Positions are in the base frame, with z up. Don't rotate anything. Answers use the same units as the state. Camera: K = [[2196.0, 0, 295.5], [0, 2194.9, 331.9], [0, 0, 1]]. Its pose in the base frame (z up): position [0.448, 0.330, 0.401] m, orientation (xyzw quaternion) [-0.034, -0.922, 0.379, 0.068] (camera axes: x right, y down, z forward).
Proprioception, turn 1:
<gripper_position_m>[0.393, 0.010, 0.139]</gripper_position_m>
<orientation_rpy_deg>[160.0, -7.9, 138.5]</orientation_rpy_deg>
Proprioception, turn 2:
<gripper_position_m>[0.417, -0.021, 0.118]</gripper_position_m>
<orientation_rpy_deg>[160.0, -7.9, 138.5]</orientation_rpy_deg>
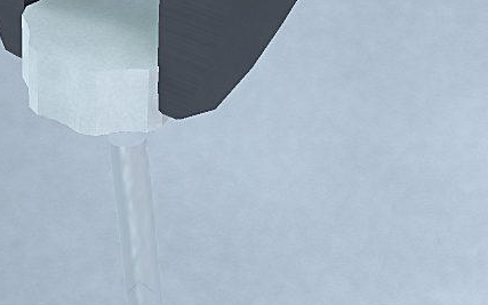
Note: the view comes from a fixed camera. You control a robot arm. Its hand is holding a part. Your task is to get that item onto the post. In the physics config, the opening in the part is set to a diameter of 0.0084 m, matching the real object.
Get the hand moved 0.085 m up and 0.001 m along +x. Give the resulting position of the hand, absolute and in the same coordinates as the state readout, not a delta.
[0.418, -0.021, 0.203]
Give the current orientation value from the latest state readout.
[160.0, -7.9, 138.5]
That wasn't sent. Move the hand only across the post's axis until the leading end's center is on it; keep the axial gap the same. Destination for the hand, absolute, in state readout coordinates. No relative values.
[0.414, -0.024, 0.118]
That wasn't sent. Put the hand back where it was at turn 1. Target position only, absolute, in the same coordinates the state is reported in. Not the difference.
[0.393, 0.010, 0.139]
